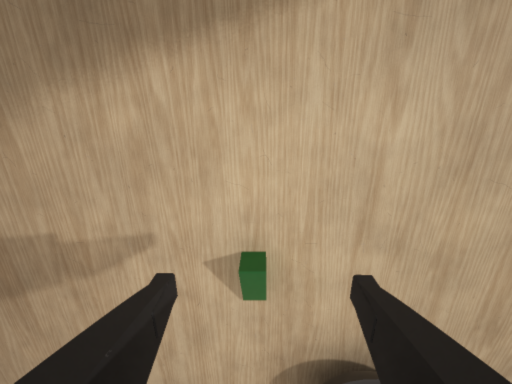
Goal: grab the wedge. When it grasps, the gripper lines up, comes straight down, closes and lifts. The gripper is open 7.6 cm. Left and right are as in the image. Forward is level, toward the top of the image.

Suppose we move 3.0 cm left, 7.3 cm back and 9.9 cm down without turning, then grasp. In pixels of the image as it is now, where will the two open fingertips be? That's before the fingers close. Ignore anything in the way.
(189, 274) and (270, 275)

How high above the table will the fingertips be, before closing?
1.2 cm

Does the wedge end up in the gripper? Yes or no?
Yes

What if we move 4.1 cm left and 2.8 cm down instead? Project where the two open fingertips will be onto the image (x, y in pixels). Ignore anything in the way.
(121, 248) and (257, 249)

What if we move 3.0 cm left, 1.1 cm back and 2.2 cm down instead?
(139, 271) and (278, 272)

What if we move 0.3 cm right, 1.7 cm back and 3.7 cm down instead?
(205, 265) and (330, 266)

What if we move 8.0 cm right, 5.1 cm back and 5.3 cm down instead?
(320, 293) and (428, 294)

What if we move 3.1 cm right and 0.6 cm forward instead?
(246, 274) and (426, 276)

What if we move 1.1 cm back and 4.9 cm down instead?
(204, 246) and (321, 247)

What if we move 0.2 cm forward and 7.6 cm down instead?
(211, 211) and (314, 211)
